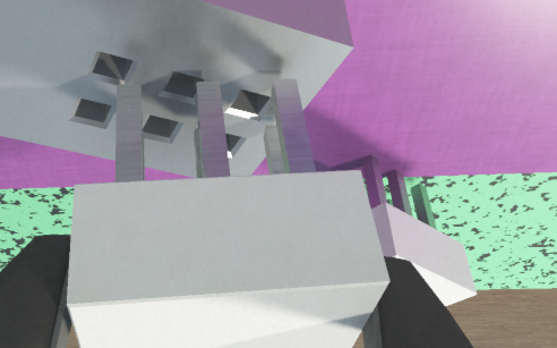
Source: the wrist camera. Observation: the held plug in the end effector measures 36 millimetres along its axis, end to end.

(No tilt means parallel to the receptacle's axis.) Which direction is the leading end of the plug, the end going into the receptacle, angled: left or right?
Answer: left
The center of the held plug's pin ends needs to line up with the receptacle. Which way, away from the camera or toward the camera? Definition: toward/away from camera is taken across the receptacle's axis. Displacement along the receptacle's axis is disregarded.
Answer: away
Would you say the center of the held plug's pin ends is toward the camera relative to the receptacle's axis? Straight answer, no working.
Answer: yes
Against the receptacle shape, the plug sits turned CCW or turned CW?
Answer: CCW
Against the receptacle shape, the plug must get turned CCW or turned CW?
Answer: CW
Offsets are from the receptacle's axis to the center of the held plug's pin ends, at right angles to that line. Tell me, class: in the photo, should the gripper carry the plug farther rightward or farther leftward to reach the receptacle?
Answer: It should carry it farther leftward.
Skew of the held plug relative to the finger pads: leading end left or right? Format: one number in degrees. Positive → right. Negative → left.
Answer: -8.1
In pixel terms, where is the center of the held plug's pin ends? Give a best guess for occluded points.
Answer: (206, 112)
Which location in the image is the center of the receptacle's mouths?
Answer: (171, 109)
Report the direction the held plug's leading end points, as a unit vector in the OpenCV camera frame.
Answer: [-0.10, -0.75, 0.65]
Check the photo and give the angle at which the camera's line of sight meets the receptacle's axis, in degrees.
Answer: 51.3°
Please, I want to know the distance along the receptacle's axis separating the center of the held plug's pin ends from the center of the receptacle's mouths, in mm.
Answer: 3.5 mm
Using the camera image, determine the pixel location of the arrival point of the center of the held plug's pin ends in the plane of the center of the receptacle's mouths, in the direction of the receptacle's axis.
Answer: (206, 96)
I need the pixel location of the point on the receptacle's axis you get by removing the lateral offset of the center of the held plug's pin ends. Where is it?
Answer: (170, 126)
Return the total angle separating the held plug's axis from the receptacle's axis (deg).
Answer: 4.6°
